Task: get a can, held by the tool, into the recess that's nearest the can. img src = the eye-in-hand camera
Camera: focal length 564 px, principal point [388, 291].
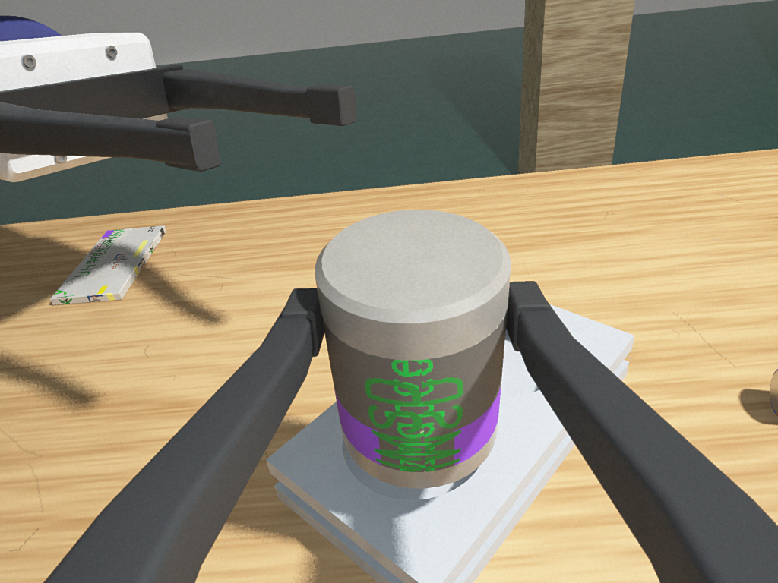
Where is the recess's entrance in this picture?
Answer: [414, 436]
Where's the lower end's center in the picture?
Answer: [419, 424]
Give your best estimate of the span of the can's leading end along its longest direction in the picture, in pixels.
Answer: 141
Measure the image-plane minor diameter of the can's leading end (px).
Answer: 112
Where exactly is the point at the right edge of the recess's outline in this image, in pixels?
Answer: [486, 430]
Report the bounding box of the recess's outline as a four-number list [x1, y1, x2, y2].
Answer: [342, 385, 487, 499]
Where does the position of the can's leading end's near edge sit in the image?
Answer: [425, 486]
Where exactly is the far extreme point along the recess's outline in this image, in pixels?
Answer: [409, 385]
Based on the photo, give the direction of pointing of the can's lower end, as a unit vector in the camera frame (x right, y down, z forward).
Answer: [0.06, 0.80, 0.60]
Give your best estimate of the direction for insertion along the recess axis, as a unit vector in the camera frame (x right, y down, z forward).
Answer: [0.09, 0.82, 0.57]
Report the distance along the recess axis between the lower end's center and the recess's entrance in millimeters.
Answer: 17.9 mm
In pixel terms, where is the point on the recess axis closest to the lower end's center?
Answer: [410, 399]
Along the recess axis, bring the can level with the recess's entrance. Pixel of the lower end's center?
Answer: [422, 461]
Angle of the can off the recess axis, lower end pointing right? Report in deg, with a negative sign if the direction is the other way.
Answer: -2
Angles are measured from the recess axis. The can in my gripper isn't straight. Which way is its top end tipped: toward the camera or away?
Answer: Toward the camera.
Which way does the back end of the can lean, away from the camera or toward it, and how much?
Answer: Toward the camera, 2 degrees.
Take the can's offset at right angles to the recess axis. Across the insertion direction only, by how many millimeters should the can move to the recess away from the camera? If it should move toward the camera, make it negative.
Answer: +10.9 mm
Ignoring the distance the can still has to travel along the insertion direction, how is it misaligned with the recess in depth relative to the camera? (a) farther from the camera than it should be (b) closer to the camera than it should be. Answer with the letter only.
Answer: b
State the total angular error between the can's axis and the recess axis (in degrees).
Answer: 3
